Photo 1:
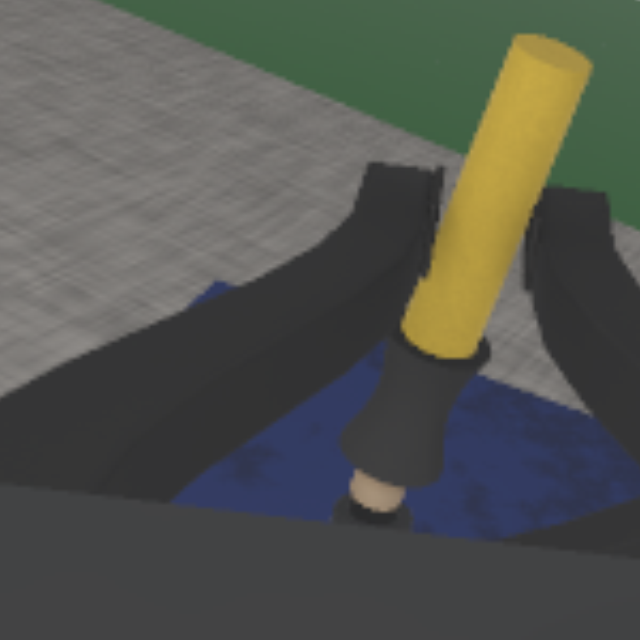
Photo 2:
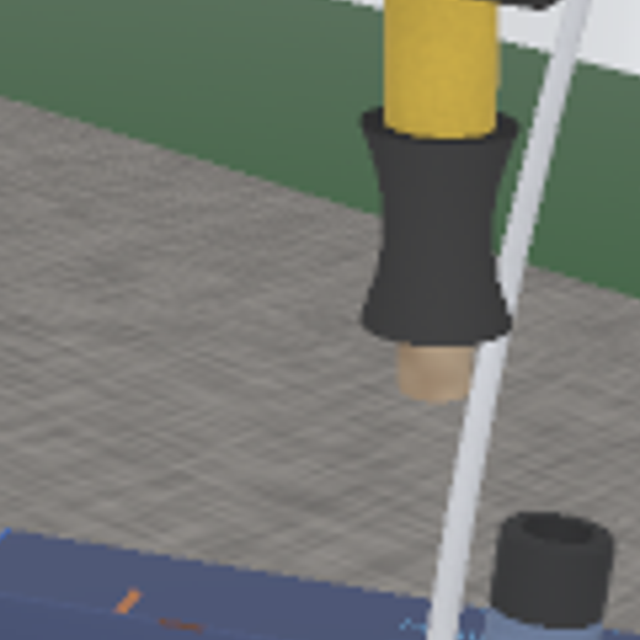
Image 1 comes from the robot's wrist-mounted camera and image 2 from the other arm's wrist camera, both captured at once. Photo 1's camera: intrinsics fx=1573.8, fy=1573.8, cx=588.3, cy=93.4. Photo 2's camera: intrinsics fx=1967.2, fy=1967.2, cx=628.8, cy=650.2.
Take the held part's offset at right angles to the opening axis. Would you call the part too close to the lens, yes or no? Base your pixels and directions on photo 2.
No
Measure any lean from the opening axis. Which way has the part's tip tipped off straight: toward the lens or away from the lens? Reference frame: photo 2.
Away from the lens, by 8°.
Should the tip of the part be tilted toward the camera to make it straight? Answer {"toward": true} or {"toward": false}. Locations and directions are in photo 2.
{"toward": true}
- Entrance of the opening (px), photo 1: (374, 510)
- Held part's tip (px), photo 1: (374, 494)
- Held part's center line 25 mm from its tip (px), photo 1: (448, 312)
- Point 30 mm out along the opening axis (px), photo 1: (420, 291)
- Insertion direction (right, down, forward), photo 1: [-0.22, 0.94, 0.27]
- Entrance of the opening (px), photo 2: (558, 530)
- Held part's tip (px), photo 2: (434, 388)
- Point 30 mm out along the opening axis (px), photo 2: (613, 167)
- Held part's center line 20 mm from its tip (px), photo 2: (439, 147)
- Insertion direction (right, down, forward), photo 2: [-0.16, 0.92, 0.36]
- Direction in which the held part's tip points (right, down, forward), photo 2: [-0.07, 0.87, 0.49]
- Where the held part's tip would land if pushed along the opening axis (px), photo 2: (421, 498)
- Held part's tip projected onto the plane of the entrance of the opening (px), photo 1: (359, 566)
